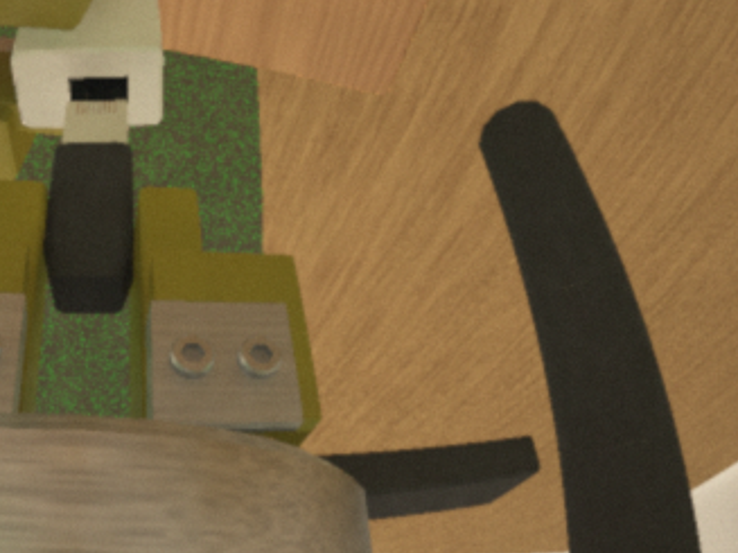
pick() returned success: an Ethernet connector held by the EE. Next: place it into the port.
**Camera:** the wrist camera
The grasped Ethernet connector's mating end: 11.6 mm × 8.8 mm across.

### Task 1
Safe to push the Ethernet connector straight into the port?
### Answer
Yes. It's lined up and straight, so guide it straight in.
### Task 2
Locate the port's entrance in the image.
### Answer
(98, 90)
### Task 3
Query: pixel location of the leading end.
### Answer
(97, 113)
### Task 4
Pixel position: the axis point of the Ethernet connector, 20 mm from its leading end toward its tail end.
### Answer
(93, 187)
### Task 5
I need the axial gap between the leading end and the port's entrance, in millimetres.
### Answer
7.4 mm
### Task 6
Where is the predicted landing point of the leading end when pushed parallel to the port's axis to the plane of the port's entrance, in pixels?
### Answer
(98, 90)
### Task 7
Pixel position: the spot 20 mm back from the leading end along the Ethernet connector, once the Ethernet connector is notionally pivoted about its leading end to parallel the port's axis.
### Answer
(94, 187)
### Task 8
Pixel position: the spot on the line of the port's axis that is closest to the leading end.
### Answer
(97, 113)
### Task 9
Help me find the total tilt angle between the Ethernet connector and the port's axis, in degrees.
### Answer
0°
